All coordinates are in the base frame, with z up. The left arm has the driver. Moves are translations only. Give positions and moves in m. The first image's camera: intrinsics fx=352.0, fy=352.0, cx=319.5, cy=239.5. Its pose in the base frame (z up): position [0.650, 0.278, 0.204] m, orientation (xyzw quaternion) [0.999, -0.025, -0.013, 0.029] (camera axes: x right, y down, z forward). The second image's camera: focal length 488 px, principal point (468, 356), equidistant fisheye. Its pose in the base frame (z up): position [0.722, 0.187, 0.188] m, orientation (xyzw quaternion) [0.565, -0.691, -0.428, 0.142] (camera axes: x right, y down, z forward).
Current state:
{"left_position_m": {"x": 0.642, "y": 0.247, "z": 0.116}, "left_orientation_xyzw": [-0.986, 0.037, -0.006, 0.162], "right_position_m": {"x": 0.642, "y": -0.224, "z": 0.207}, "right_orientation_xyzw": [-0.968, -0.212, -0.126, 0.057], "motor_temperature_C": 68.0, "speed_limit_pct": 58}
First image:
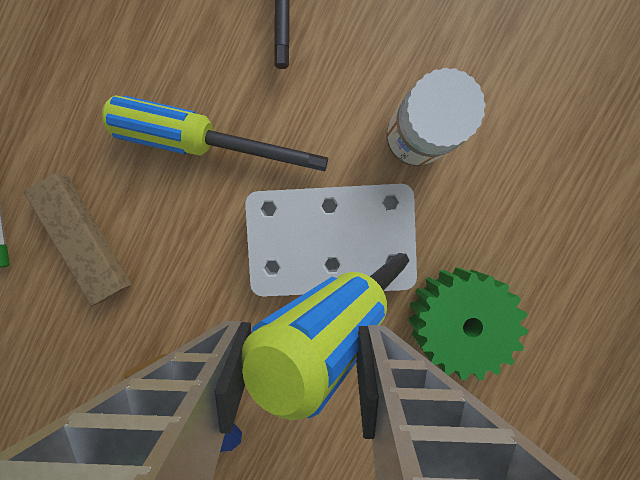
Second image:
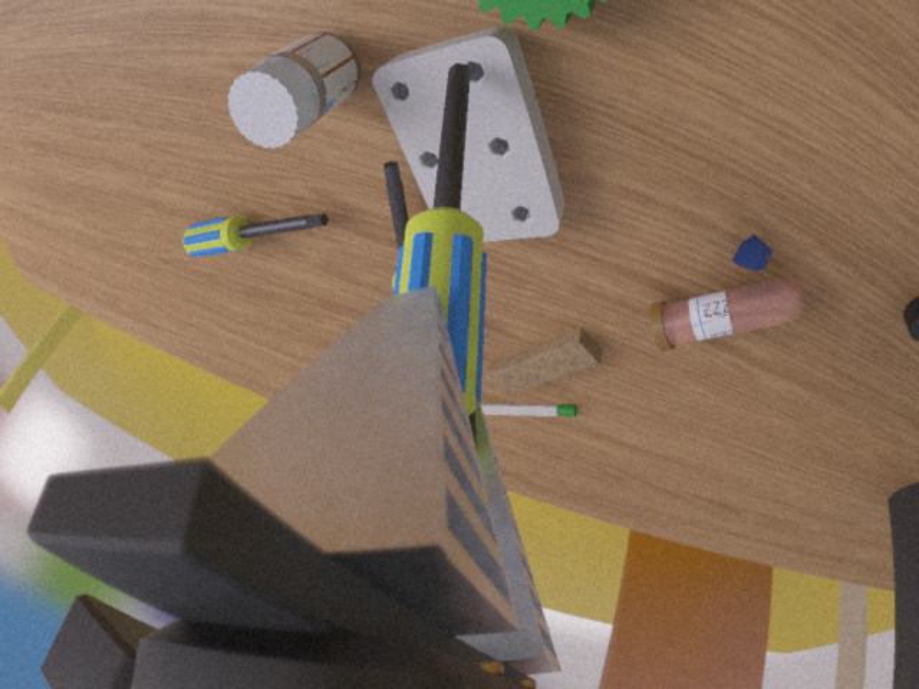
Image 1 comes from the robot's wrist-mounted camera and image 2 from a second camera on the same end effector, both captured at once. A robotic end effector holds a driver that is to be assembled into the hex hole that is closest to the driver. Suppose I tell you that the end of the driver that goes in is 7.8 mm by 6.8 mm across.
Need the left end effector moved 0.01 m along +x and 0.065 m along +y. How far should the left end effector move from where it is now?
{"x": 0.010, "y": 0.065, "z": 0.000}
